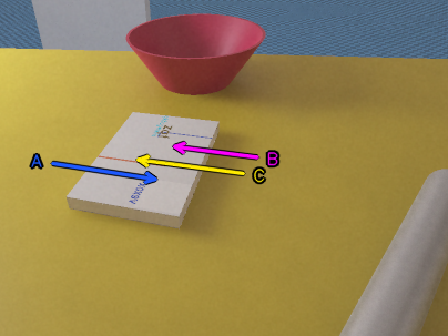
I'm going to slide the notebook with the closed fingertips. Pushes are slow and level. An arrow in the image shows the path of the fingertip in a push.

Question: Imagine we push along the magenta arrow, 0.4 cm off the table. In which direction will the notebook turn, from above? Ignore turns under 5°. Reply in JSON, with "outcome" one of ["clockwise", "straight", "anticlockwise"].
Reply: {"outcome": "anticlockwise"}
